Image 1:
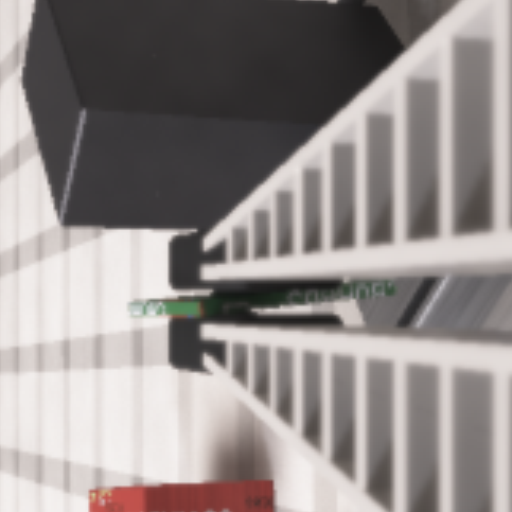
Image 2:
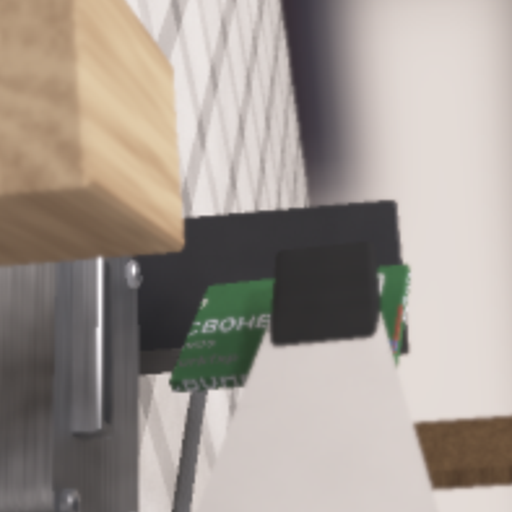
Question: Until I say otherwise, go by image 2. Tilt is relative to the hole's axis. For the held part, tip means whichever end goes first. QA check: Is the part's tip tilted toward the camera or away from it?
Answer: The tip is tilted 9.4° away from the camera.
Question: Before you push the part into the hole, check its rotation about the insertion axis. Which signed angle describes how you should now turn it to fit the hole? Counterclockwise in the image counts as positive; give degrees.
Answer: +39.7°
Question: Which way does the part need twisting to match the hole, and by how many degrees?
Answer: Counterclockwise, 39.7°
